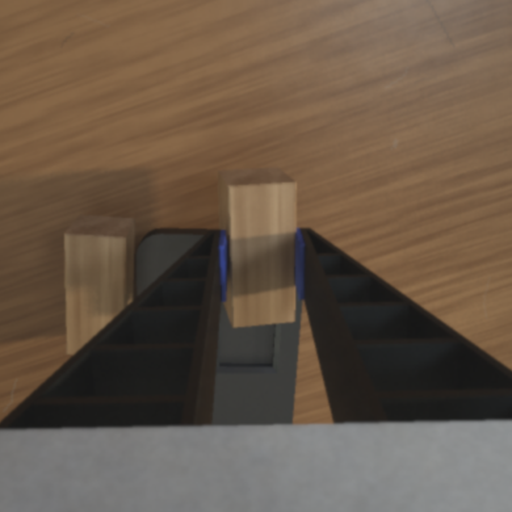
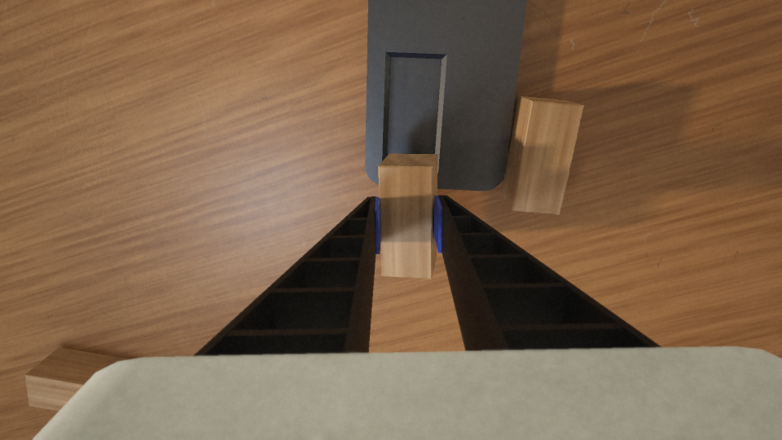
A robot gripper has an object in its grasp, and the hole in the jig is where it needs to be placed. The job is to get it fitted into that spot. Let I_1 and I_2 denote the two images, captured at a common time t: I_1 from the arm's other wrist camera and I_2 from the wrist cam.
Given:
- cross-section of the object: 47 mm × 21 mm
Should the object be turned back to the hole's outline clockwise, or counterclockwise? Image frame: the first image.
clockwise
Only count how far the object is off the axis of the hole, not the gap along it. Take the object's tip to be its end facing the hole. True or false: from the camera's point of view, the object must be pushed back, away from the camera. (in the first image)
True
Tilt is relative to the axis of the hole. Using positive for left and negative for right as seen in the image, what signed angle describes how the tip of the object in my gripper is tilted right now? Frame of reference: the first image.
7°
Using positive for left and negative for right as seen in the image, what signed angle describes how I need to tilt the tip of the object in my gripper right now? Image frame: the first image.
-7°
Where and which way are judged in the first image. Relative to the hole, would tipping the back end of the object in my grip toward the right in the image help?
No
